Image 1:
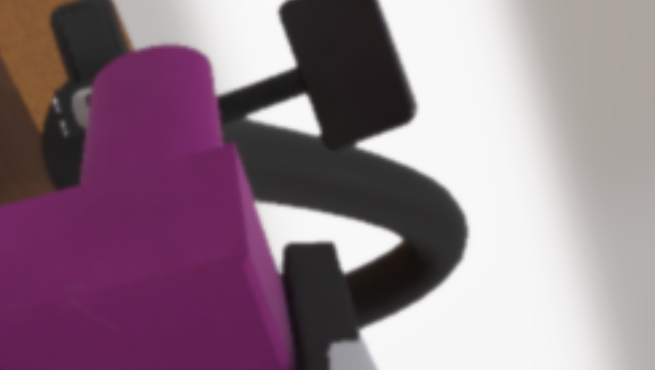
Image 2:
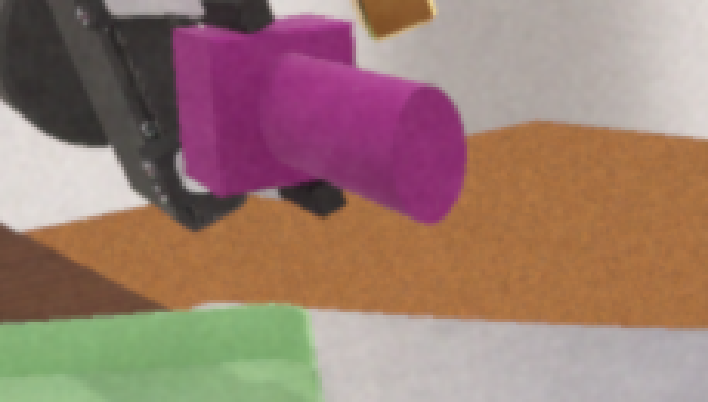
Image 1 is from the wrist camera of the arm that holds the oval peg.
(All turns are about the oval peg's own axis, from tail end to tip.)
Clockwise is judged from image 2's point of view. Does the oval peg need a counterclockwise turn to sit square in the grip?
Yes
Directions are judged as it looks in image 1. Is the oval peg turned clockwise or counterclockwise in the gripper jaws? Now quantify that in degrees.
19° counterclockwise
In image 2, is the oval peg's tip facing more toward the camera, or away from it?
Toward
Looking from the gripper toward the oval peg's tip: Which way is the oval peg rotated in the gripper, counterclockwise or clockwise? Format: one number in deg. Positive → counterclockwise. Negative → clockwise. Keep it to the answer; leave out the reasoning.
19
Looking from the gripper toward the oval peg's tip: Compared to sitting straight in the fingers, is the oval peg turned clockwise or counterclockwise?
Counterclockwise
